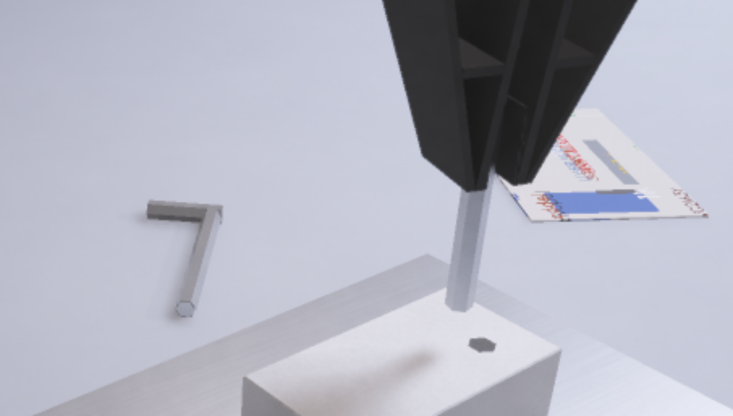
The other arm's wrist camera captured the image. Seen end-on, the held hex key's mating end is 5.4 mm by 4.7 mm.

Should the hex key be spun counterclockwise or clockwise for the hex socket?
Counterclockwise
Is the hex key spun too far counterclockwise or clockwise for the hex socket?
Clockwise
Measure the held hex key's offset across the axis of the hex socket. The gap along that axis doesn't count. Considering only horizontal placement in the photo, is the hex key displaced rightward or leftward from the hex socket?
It's displaced leftward.
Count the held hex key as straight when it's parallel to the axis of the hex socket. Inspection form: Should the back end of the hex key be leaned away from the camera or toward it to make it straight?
The back end should be leaned 3° away from the camera.
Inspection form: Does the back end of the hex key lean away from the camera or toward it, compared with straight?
The back end leans 3° toward the camera.
